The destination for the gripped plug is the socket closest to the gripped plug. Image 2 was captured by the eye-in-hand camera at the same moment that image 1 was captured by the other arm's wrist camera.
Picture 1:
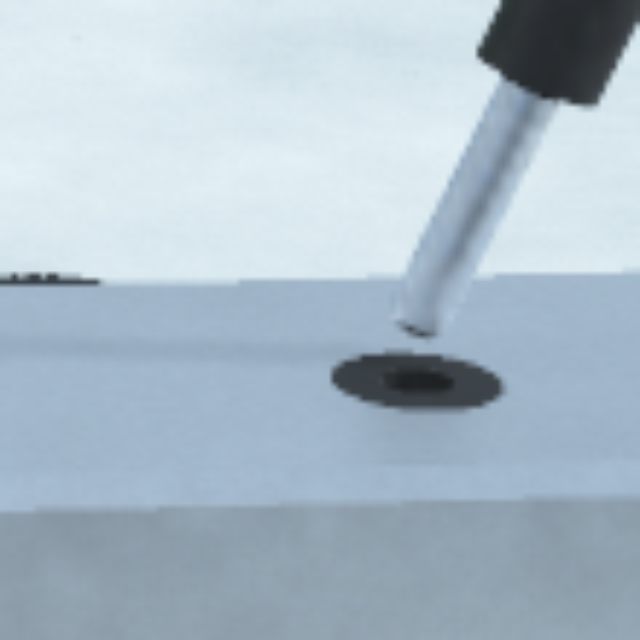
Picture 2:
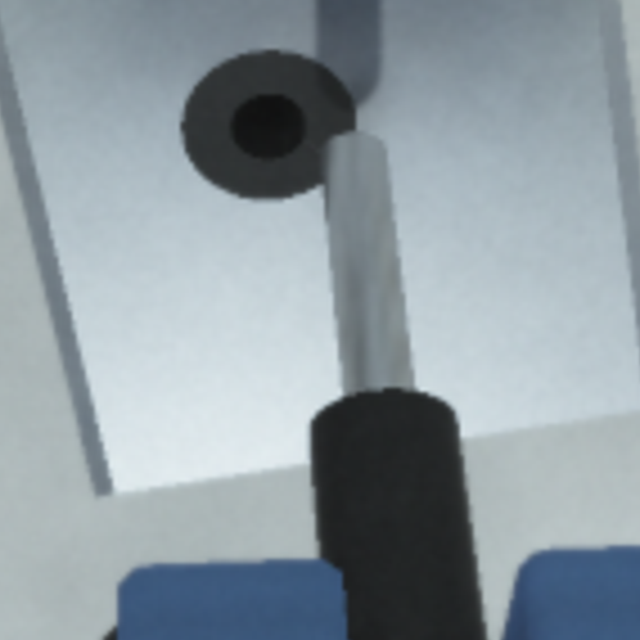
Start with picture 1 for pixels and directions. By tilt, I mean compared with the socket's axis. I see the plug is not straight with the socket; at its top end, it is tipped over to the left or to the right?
It is tipped to the right.
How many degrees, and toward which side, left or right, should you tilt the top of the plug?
21 degrees, left
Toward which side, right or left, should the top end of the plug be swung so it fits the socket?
left
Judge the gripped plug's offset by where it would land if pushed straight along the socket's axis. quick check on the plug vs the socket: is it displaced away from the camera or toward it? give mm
away from the camera, 4.8 mm
